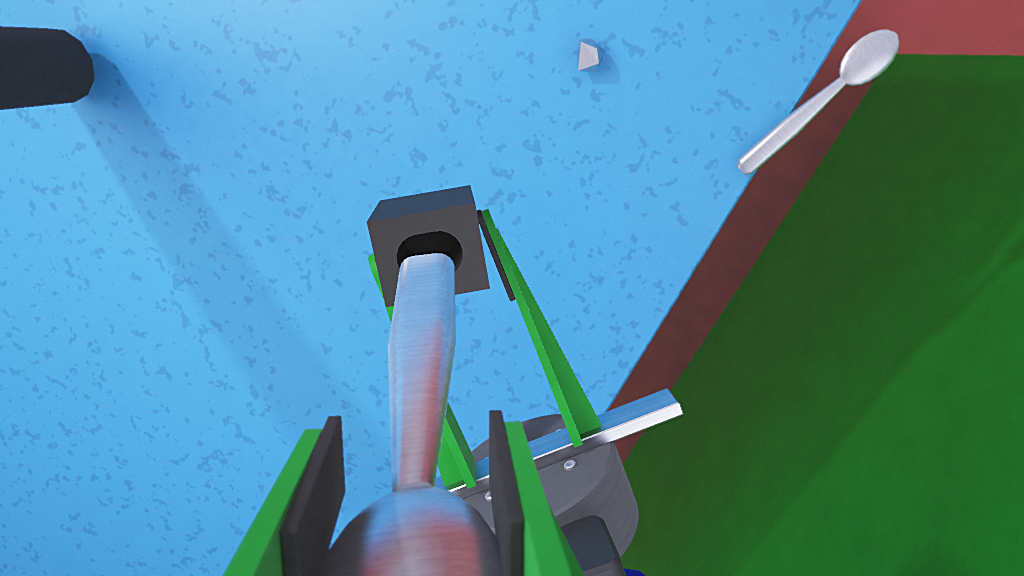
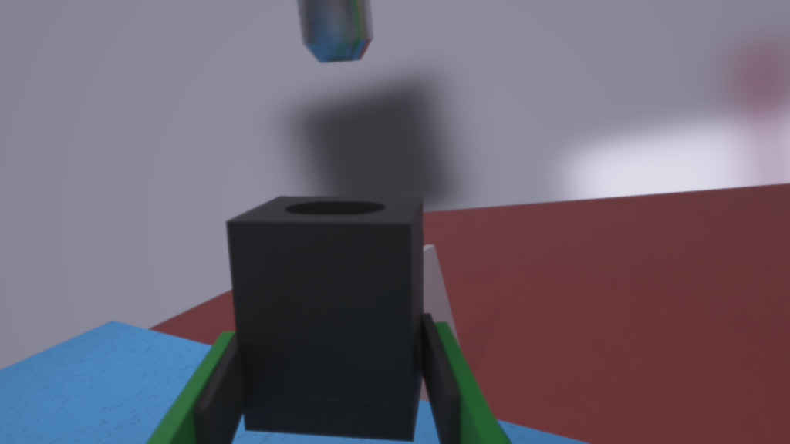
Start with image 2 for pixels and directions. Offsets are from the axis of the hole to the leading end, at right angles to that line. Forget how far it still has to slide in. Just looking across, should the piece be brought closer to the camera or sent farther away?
closer
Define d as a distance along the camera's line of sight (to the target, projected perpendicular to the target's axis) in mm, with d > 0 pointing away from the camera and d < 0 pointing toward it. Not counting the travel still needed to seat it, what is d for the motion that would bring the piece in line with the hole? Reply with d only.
-5
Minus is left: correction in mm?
-2 mm
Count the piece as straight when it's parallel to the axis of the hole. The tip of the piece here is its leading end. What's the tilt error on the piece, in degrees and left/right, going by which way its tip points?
4° right
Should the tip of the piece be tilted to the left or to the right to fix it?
The tip should be tilted to the left.
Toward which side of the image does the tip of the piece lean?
Right
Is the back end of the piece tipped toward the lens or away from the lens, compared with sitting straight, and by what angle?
Toward the lens, 9°
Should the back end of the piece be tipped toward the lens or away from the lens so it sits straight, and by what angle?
Away from the lens, 9°
